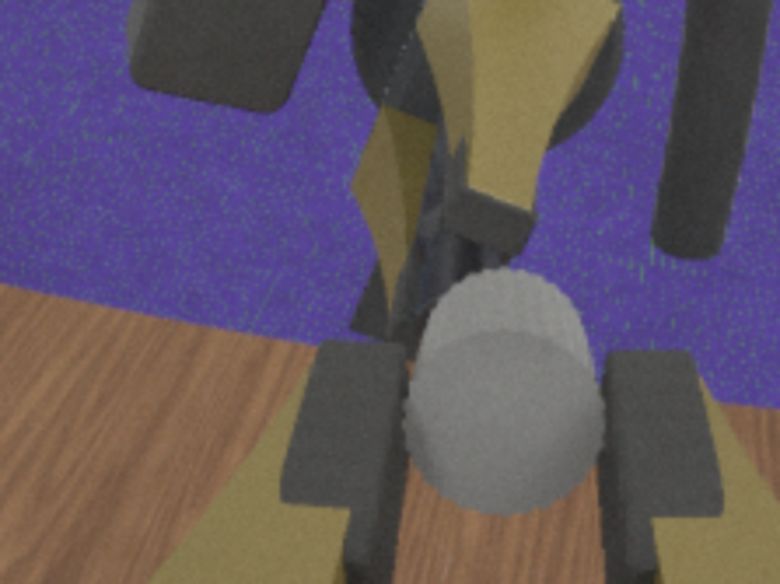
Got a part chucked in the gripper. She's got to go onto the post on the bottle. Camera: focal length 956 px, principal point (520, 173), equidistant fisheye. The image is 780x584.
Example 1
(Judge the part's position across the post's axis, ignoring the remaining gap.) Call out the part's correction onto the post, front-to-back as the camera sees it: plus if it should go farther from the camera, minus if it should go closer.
+16.3 mm

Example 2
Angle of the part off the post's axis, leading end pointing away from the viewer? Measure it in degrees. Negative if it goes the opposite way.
18.6

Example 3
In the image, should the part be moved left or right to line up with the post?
Left

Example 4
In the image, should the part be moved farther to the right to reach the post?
No

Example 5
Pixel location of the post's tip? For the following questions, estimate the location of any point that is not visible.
(454, 331)

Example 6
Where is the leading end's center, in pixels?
(504, 346)

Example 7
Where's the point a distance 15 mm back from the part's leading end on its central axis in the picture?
(504, 399)

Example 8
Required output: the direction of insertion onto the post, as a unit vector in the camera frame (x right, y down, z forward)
[0.00, -0.43, 0.90]

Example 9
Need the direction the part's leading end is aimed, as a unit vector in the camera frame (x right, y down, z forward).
[-0.01, -0.12, 0.99]

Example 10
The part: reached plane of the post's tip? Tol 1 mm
no

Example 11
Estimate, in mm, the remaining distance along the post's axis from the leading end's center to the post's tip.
25.1 mm

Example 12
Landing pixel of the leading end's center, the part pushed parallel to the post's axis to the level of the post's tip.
(508, 222)

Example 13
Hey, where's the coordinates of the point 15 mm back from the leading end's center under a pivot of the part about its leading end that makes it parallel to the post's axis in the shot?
(501, 449)

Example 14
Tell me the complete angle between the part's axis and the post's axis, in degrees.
18.6°
